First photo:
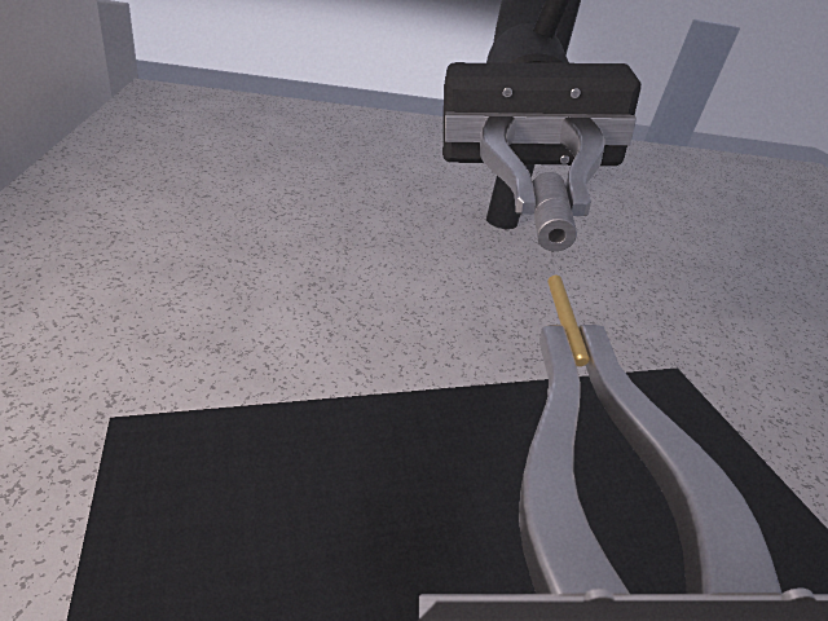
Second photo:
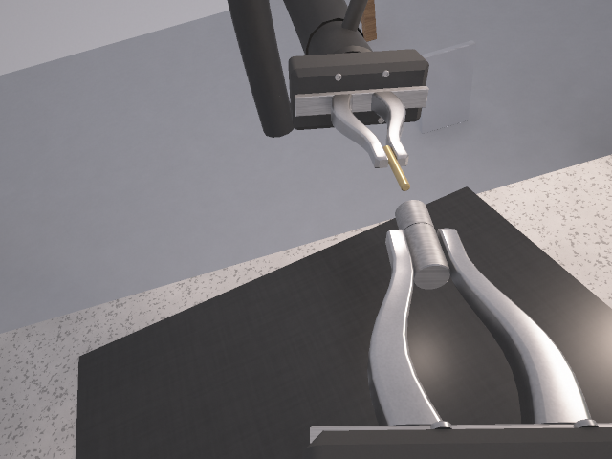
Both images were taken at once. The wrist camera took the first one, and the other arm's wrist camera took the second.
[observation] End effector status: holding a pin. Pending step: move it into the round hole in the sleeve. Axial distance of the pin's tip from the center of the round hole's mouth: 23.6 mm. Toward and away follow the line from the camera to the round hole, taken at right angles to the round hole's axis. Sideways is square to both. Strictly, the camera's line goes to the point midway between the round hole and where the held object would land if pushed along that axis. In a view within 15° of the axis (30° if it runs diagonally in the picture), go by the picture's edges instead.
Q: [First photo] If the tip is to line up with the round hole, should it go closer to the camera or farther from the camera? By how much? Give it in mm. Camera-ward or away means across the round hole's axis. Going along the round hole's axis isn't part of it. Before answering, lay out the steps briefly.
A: The first photo: tip at (554, 279), round hole at (557, 236)
The second photo: tip at (406, 188), round hole at (410, 211)
Let g be the gap along the axis, d the offset away from the first photo's camera, and s the offset to the right in the first photo
s ≈ -3.7 mm
In the first photo it looks 14.8 mm out along the axis: 0.54 g + 0.84 d + 0.01 s = 14.8
In the second photo it looks 12.5 mm out along the axis: 0.66 g - 0.59 d + 0.46 s = 12.5
Solving: g = 23.7 mm, d = 2.4 mm
Answer: closer, 2.4 mm
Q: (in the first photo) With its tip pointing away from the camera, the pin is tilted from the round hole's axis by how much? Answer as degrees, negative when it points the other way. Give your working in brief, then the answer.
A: If it were straight, the pin would be seen about 37° from end-on
It's seen about 39° from end-on
Its tail end leans 39 - 37 = 2° farther from the camera, so its tip points closer to the camera
Answer: -2
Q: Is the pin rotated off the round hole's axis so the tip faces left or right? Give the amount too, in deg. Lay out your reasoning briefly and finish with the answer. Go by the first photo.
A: Tip at (554, 279)
30 mm back along its center line: (573, 337)
If it were straight, that would be at (564, 336)
The difference has a component of 9.1 px right
At about 3.33 px/mm, that's 9.1 / 3.33 = 2.7 mm
Its tail end leans asin(2.7 / 30) = 5° that way, so its tip points left
Answer: left, 5°
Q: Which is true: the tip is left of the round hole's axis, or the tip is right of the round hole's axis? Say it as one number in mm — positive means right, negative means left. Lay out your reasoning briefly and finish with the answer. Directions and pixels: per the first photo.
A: Tip at (554, 279), round hole at (557, 236)
Gap along the axis ≈ 23.6 mm
Pushed straight in, it lands at (548, 243)
Its miss has a component of 9.9 px left
Scale that way ≈ 2.7 px/mm
Offset = 9.9 / 2.7 = 3.7 mm
Answer: -3.7
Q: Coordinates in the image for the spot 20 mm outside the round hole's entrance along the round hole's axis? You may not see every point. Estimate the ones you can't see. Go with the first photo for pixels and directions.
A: (562, 266)
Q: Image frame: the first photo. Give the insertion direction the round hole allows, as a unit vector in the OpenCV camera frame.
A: [0.11, -0.62, 0.77]
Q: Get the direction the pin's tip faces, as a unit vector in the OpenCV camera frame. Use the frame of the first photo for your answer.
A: [0.01, -0.63, 0.77]
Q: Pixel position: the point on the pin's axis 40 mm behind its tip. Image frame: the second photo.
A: (386, 149)
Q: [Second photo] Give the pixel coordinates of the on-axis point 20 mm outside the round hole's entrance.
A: (402, 186)
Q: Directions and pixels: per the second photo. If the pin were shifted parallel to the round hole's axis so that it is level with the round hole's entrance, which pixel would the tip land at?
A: (415, 217)
